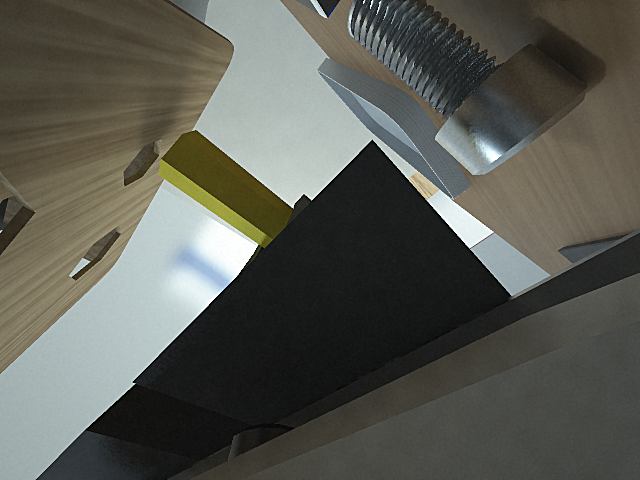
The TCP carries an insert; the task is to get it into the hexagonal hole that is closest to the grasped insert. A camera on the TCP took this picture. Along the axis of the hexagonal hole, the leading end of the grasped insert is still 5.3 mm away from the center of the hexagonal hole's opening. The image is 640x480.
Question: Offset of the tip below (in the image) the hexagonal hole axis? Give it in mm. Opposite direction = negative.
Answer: -7.3
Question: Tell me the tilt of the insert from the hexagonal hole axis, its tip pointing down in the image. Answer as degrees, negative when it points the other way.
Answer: -2
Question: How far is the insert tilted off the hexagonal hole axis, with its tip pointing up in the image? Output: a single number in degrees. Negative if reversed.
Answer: 2
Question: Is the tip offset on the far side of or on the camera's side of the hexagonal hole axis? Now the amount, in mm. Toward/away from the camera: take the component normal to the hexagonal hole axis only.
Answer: Camera's side, 3.7 mm
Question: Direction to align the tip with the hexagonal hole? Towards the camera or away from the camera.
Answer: Away
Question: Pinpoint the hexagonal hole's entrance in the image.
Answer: [143, 162]
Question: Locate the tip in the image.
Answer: [177, 152]
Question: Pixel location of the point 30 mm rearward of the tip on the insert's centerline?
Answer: [269, 221]
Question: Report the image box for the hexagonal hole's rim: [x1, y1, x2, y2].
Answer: [123, 139, 161, 185]
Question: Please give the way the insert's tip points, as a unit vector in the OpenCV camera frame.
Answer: [-0.74, -0.58, -0.35]
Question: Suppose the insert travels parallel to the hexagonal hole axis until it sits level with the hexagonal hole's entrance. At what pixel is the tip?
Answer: [157, 137]
